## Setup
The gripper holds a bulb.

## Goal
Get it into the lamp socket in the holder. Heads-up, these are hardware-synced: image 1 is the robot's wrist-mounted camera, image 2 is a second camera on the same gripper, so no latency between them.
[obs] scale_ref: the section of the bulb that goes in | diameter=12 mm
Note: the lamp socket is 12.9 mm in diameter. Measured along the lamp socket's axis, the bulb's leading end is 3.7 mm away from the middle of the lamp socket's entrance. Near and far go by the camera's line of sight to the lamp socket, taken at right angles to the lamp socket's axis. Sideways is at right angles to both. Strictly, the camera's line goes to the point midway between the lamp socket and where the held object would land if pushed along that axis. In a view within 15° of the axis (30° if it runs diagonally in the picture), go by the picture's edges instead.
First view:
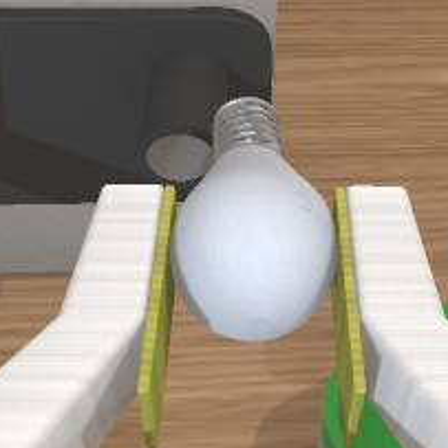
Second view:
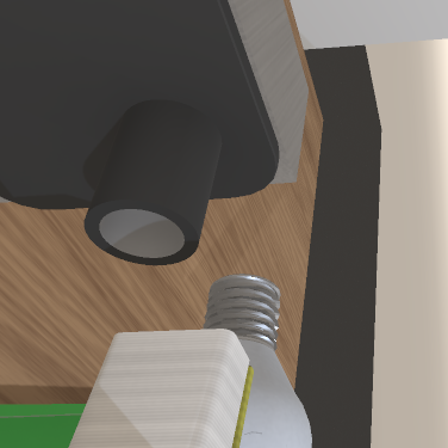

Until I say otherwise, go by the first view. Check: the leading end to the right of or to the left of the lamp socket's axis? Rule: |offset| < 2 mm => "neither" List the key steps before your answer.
Leading end at (246, 120), lamp socket at (180, 158)
Gap along the axis ≈ 3.7 mm
Pushed straight in, it lands at (245, 105)
Its miss has a component of 63.1 px to the right
Scale that way ≈ 5.38 px/mm
Offset = 63.1 / 5.38 = 11.7 mm
Final answer: right
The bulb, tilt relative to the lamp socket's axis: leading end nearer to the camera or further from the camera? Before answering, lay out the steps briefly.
If it were straight, the bulb would be seen about 45° from end-on
It's seen about 44° from end-on
Its tail end leans 45 - 44 = 1° nearer to the camera, so its leading end points further from the camera
Final answer: further
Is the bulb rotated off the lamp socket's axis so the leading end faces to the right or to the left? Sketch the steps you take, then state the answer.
Leading end at (246, 120)
30 mm back along its center line: (255, 267)
If it were straight, that would be at (247, 272)
The difference has a component of 7.6 px to the right
At about 7.01 px/mm, that's 7.6 / 7.01 = 1.1 mm
Its tail end leans asin(1.1 / 30) = 2° that way, so its leading end points to the left
Final answer: left
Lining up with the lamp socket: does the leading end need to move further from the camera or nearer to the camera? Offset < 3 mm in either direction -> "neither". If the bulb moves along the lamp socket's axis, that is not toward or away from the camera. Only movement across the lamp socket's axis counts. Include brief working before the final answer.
The first view: leading end at (246, 120), lamp socket at (180, 158)
The second view: leading end at (245, 291), lamp socket at (142, 234)
Let g be the gap along the axis, d the offset away from the first view's camera, and s the offset to the right in the first view
s ≈ 11.7 mm
In the first view it looks -7.2 mm out along the axis: 0.75 g + 0.66 d - 0.04 s = -7.2
In the second view it looks 18.1 mm across the axis (right is positive): -0.89 d + 0.46 s = 18.1
Solving: g = 3.6 mm, d = -14.3 mm
Final answer: further
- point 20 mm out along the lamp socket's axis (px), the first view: (172, 249)
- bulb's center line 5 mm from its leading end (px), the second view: (242, 317)
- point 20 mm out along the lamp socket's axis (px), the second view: (108, 347)
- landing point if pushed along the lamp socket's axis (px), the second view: (248, 272)
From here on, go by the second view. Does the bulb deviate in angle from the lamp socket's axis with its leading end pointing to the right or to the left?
left
